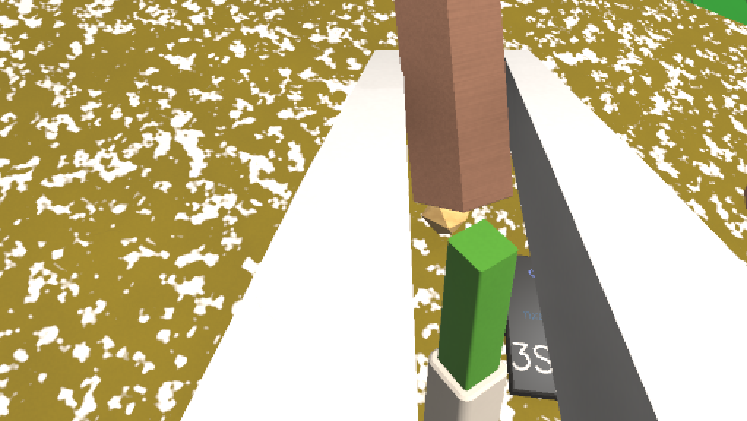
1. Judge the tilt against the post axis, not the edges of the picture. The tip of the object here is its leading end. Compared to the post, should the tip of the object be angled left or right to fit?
Left.

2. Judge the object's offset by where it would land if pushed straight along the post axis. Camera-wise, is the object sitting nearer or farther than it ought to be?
farther

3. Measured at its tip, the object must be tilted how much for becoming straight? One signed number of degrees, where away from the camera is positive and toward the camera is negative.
+15.6°

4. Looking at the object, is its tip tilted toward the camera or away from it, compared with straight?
toward

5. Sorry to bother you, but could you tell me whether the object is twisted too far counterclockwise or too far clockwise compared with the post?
Clockwise

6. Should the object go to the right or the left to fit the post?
It should go to the right.
